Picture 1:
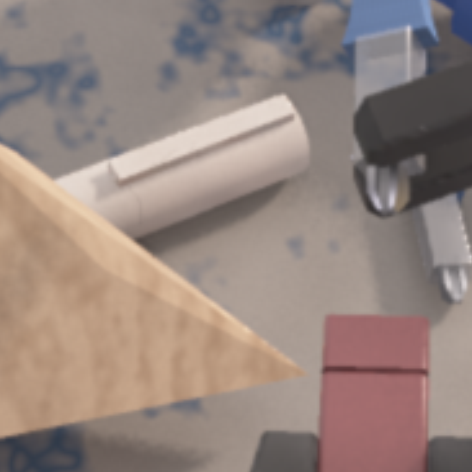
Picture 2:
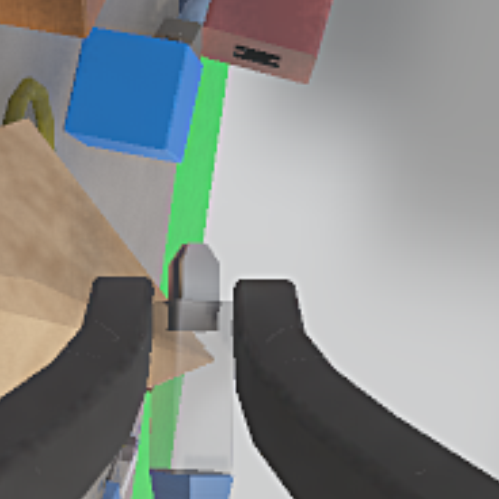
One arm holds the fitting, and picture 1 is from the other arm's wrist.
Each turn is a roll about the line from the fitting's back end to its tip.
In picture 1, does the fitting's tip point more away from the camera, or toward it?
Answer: toward

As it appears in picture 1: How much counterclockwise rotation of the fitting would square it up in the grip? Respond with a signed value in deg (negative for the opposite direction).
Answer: -22

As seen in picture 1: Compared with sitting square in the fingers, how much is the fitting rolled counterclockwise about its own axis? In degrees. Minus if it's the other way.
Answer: +22
